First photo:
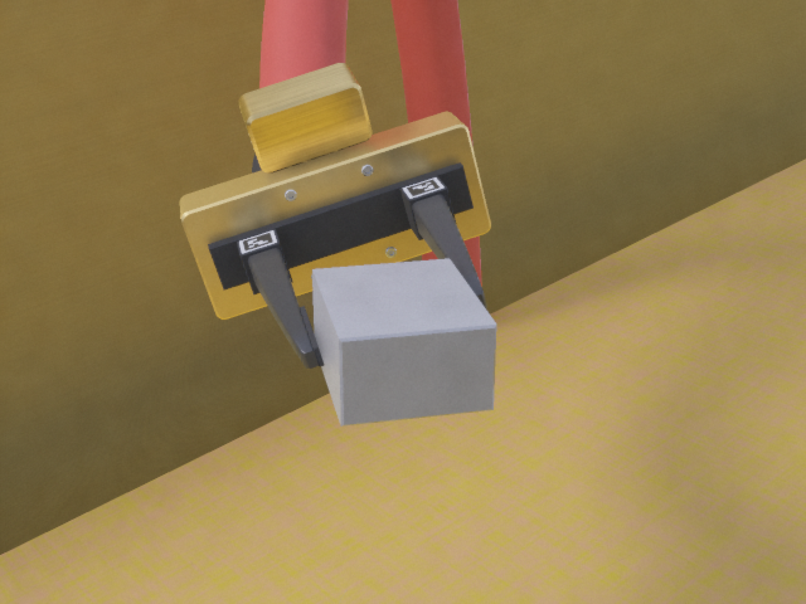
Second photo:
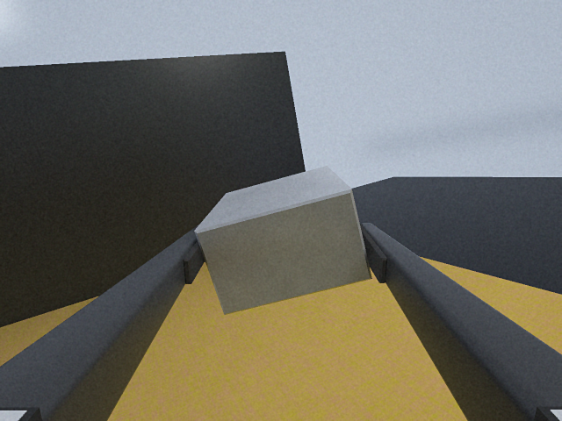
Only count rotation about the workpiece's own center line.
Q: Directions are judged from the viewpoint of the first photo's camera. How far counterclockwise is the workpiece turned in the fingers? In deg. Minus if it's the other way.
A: -14.9

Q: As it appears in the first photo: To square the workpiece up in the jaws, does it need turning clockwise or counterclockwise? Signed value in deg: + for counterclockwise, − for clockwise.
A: +14.9
